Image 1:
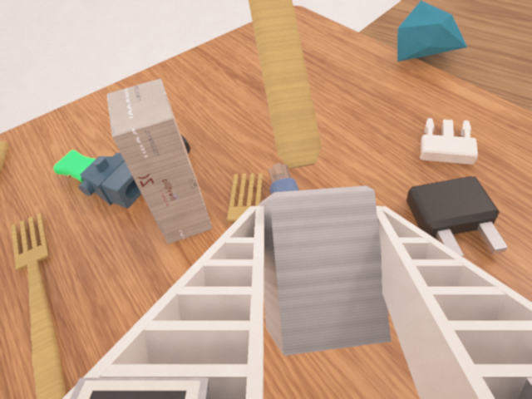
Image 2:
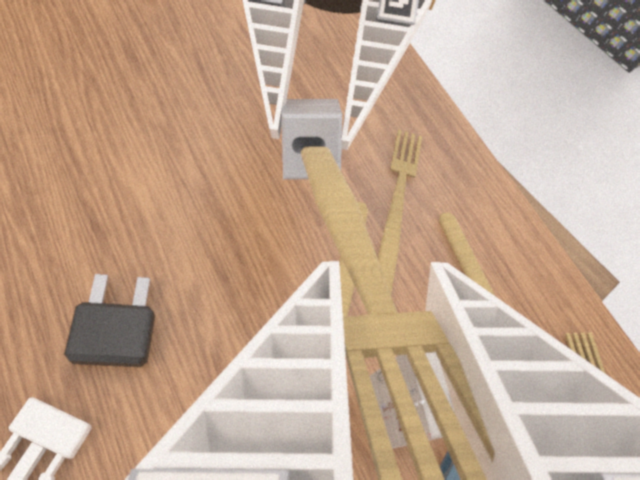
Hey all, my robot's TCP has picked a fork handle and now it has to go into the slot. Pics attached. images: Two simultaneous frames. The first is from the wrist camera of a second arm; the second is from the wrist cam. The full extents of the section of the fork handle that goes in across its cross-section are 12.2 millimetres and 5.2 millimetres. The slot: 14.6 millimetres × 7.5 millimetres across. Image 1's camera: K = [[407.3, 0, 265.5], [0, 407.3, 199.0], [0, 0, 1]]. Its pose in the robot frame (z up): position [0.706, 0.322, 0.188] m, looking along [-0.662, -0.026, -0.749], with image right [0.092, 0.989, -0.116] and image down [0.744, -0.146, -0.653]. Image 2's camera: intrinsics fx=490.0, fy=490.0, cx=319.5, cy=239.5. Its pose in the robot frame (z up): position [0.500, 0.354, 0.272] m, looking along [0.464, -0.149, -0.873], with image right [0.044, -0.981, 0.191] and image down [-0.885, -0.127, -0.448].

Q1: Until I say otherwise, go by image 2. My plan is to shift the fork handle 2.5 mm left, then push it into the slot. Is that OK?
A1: No. Tilt the fork handle's back end 6° left, pivoting on its leading end. Then make that move, and slide it straight in.
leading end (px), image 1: [302, 165]
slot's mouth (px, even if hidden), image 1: [314, 194]
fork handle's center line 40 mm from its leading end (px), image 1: [275, 24]
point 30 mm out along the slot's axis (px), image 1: [304, 85]
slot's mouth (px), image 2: [308, 145]
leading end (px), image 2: [314, 150]
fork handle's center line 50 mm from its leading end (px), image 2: [332, 192]
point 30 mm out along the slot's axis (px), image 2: [308, 166]
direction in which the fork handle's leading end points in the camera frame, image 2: [-0.12, -0.43, 0.89]
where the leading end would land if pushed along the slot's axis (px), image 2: [314, 145]
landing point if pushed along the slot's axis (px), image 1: [305, 194]
